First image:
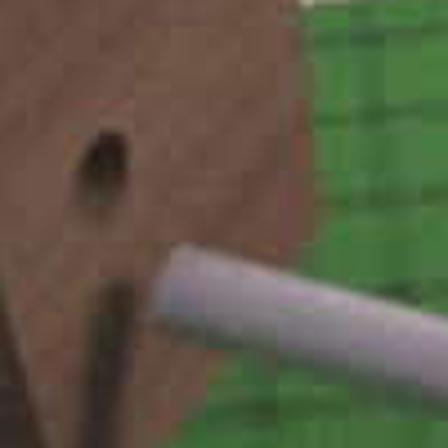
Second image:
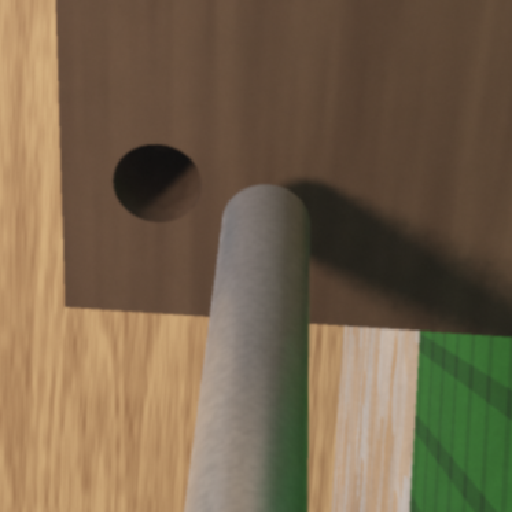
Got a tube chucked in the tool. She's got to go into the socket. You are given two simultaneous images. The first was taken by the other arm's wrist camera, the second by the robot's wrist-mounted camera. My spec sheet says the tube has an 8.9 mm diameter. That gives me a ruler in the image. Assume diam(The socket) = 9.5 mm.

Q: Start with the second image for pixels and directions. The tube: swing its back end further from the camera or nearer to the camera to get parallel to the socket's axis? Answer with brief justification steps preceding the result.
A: If it were straight, the tube would be seen about 30° from end-on
It's seen about 28° from end-on
Its back end leans 30 - 28 = 2° nearer to the camera, so its tip points further from the camera
Answer: Further
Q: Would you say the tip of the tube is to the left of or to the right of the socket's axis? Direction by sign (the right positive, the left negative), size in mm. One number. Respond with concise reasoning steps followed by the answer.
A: Tip at (266, 223), socket at (157, 183)
Gap along the axis ≈ 6.4 mm
Pushed straight in, it lands at (268, 193)
Its miss has a component of 111.3 px to the right
Scale that way ≈ 9.45 px/mm
Offset = 111.3 / 9.45 = 11.8 mm
Answer: +11.8
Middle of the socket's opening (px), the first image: (102, 179)
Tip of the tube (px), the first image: (174, 290)
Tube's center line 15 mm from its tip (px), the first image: (314, 331)
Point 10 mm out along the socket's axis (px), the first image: (193, 206)
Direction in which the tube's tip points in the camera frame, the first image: [-0.88, -0.26, 0.39]
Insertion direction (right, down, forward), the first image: [-0.87, -0.28, 0.41]
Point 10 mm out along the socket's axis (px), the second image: (146, 231)
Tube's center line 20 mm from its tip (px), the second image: (258, 330)
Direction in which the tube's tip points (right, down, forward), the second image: [0.10, -0.46, 0.88]
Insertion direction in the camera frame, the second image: [0.10, -0.48, 0.87]
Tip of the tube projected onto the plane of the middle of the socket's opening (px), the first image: (119, 272)
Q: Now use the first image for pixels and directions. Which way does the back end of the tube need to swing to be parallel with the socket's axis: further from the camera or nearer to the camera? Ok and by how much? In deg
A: 1° nearer
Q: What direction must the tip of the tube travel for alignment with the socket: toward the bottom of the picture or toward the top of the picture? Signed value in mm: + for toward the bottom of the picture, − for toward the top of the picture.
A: -8.0
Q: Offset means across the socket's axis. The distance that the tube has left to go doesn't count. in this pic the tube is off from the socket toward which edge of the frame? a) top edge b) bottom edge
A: b
